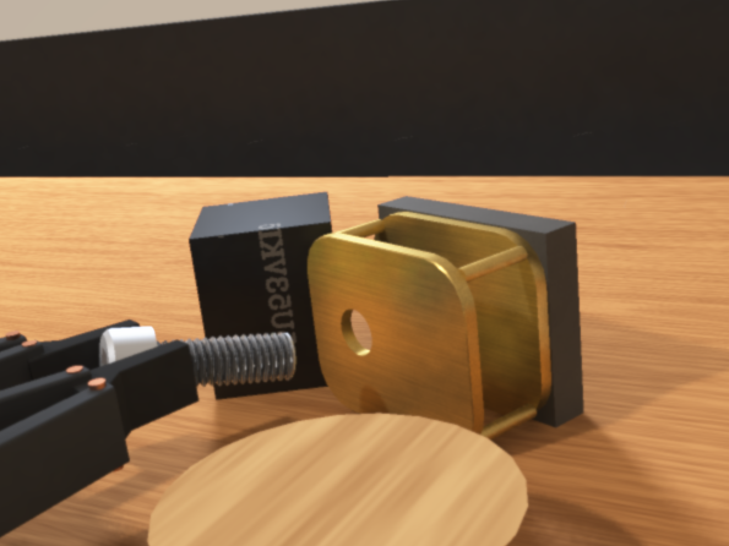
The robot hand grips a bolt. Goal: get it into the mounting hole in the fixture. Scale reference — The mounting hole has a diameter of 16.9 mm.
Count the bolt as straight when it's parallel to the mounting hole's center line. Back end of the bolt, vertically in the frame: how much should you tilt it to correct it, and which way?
16°, down
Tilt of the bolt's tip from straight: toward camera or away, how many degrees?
Toward, 10°
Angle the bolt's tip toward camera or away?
away
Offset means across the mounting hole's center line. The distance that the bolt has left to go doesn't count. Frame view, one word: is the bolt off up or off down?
up
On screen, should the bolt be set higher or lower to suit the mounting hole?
lower
